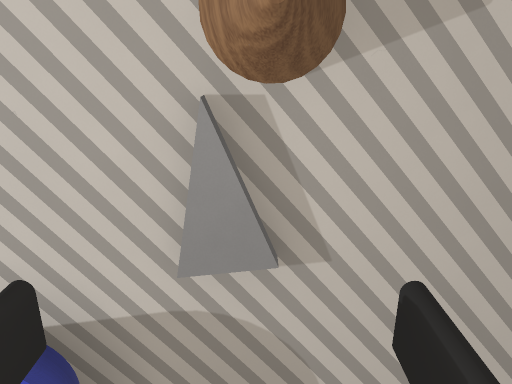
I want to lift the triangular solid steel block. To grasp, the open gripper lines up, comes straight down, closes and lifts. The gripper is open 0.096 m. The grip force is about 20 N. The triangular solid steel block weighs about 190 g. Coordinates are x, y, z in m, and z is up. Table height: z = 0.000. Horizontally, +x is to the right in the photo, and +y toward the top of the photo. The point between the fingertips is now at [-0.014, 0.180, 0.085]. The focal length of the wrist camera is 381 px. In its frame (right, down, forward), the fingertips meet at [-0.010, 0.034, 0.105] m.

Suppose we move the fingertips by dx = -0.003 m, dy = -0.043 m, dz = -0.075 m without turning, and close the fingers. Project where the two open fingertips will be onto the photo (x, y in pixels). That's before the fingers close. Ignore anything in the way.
[133, 292] and [326, 292]

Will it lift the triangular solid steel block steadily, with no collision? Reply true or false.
false

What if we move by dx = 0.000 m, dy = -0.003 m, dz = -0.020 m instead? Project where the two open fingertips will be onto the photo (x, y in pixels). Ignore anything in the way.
[78, 285] and [371, 285]

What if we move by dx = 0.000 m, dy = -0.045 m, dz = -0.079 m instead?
[141, 292] and [330, 293]

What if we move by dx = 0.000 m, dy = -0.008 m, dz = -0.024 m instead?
[85, 291] and [366, 292]

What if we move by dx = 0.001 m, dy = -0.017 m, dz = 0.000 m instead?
[56, 363] and [388, 364]
